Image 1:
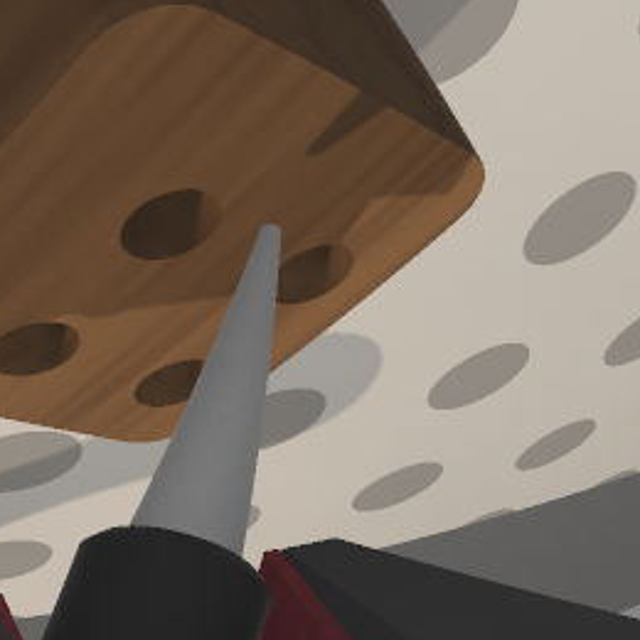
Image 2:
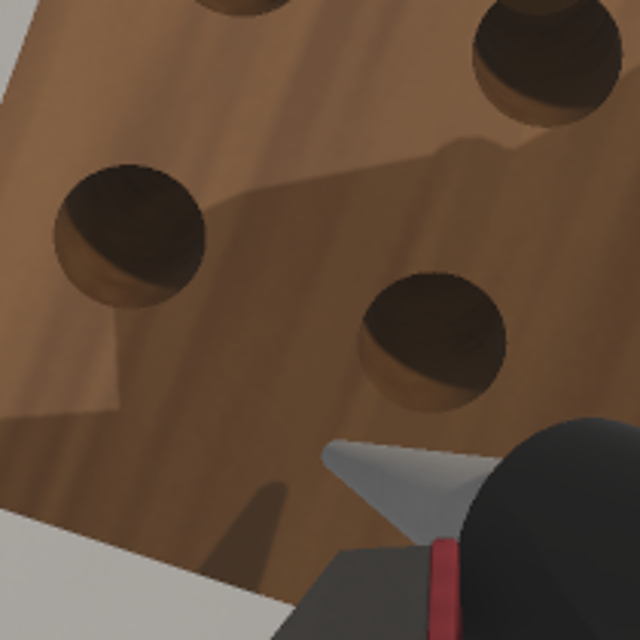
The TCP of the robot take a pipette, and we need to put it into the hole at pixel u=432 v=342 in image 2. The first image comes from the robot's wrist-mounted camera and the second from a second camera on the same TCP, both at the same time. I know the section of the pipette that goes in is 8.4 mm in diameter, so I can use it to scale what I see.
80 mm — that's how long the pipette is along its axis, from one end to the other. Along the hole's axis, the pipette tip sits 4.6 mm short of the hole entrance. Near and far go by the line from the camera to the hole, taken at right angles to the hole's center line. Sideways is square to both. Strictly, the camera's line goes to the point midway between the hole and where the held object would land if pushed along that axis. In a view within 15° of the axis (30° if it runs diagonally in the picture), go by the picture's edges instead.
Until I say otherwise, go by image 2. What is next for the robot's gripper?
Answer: Tilt the pipette's rear end 26° left and 16° to the far side, pivoting on its tip. Shift the pipette 4.9 mm right and 5.6 mm to the near side. Then guide it straight in.

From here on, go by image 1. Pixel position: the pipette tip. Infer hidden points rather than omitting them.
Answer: (271, 230)

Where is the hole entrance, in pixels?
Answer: (171, 225)

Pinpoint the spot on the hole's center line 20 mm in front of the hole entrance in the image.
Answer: (242, 439)

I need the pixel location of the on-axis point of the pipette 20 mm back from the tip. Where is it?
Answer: (211, 459)

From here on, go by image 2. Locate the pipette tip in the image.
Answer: (335, 454)

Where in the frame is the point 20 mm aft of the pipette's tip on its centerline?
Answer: (493, 523)

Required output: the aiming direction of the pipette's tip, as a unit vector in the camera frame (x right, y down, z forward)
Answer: [-0.53, 0.05, 0.85]

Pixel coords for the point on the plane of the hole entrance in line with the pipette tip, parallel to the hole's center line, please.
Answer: (340, 422)

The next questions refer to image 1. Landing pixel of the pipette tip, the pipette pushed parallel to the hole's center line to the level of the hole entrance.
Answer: (252, 186)
